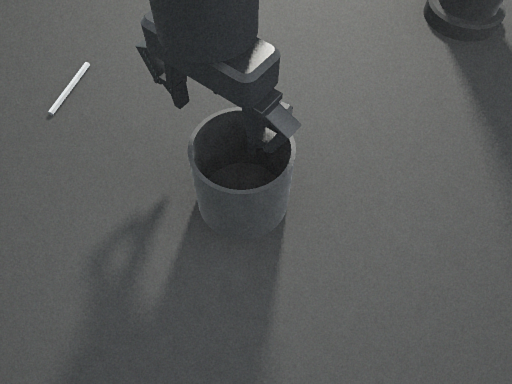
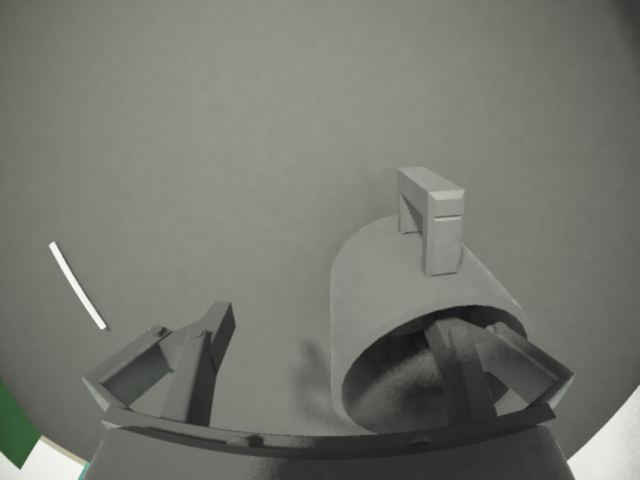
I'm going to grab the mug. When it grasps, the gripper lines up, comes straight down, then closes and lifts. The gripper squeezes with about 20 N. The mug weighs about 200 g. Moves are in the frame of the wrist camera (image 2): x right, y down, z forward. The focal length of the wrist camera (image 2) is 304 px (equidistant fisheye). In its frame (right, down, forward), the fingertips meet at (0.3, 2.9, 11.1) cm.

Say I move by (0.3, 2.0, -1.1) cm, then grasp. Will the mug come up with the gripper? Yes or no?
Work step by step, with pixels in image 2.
Open fingertips: (236, 374) and (436, 371)
Their height above the table: 7.2 cm
Way in: clear.
The fingers overlap it by 0.4 cm from their tips.
Width at the pads: 0.4 cm
Once gripped, the pads press on it about 5° from head-on.
Weight: about 200 g
Center of mass: (414, 305), 3.8 cm horizontally from the middle of where it's gripped
The pads can hold that.
Answer: Yes

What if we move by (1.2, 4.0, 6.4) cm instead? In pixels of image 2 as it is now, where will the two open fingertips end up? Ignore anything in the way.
(285, 353) and (404, 350)

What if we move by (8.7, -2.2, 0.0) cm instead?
(456, 257) and (580, 252)
